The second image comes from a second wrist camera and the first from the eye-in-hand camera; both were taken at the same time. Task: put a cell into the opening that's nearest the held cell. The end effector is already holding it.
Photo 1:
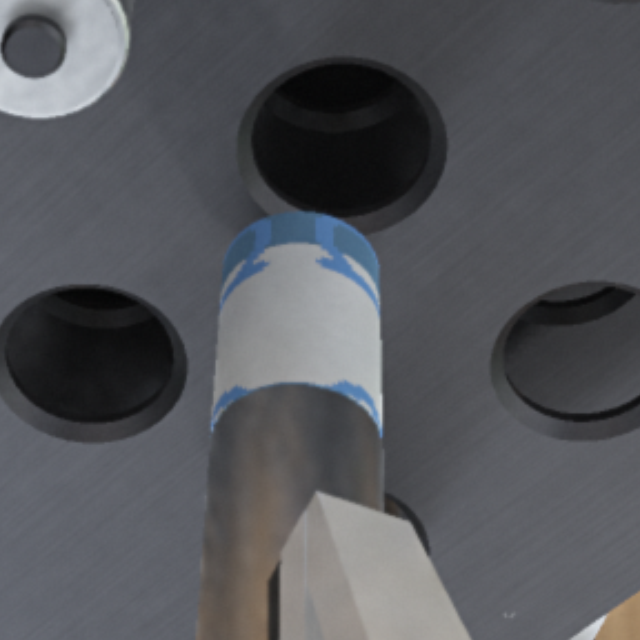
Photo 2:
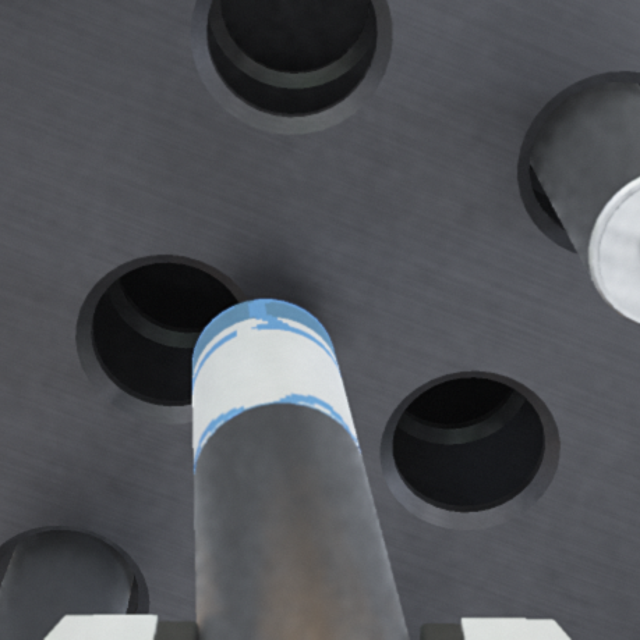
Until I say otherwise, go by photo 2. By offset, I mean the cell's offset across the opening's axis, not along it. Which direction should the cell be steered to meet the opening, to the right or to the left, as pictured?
It should be steered to the left.

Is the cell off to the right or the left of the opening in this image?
The right

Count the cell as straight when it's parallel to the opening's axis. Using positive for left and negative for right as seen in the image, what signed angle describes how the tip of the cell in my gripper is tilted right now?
5°

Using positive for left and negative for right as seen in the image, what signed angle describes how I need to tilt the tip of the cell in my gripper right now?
-5°

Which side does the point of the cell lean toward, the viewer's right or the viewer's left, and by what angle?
The viewer's left, 5°

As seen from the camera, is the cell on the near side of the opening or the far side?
near

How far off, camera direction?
1 mm too close to the camera.
